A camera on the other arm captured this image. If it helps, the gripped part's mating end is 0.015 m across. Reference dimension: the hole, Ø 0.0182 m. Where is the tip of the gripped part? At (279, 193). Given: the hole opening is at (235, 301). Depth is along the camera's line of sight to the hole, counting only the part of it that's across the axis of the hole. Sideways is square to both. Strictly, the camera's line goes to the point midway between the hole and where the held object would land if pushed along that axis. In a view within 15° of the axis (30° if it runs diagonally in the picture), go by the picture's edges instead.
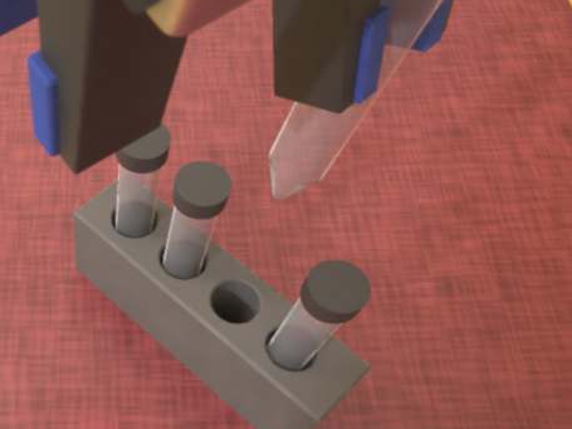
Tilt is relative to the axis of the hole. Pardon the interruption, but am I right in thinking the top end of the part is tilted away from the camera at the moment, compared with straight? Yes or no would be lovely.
No

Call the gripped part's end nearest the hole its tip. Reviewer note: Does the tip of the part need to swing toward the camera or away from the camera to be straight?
The tip needs to swing 2° toward the camera.

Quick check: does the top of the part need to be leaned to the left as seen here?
Yes.

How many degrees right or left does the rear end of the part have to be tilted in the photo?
4° left.

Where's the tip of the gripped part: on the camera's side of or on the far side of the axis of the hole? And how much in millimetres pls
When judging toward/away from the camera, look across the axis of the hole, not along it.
0.4 mm to the far side
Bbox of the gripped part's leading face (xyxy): [272, 188, 285, 199]
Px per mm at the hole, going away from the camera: 2.3
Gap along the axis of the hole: 57.5 mm
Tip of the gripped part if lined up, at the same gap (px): (284, 197)
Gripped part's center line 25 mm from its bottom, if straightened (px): (311, 122)
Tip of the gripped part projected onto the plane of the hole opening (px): (231, 298)
